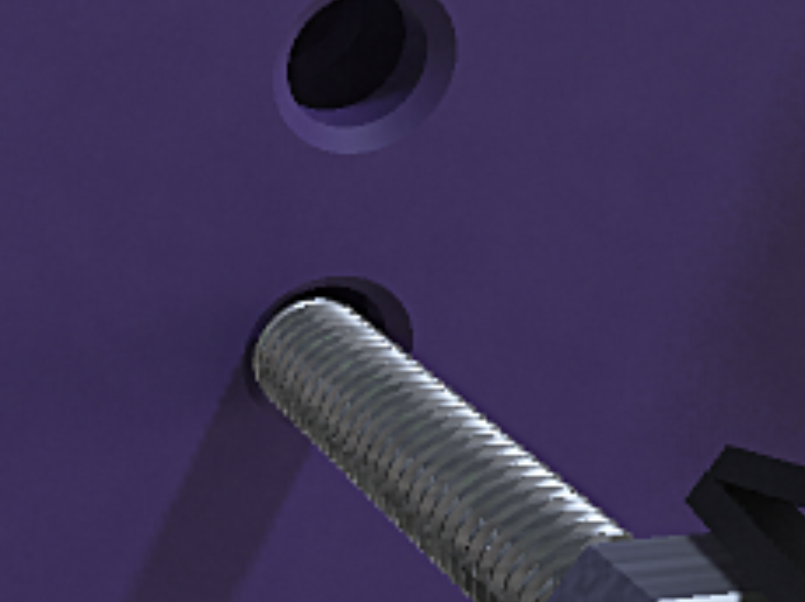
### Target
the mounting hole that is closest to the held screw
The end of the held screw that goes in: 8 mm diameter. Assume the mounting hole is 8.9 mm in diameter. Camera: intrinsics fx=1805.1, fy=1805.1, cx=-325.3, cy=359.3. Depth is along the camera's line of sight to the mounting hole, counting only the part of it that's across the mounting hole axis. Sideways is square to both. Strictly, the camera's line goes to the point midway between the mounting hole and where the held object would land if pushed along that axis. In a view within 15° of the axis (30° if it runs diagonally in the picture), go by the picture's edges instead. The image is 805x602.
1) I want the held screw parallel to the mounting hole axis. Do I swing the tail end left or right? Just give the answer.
Left
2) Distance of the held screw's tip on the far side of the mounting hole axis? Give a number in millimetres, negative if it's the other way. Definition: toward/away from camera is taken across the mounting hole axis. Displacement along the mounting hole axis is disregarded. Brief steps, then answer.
Tip at (307, 350), mounting hole at (327, 353)
Gap along the axis ≈ 0.5 mm
Pushed straight in, it lands at (304, 347)
Its miss has a component of 18.2 px to the near side
Scale that way ≈ 12.65 px/mm
Offset = 18.2 / 12.65 = 1.4 mm
So: -1.4
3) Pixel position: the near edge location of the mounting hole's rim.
(292, 309)
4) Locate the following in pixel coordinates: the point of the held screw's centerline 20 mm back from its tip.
(456, 485)
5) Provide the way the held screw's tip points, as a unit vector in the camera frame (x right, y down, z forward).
[-0.11, -0.39, 0.92]
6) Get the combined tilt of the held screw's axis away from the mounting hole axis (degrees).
5°
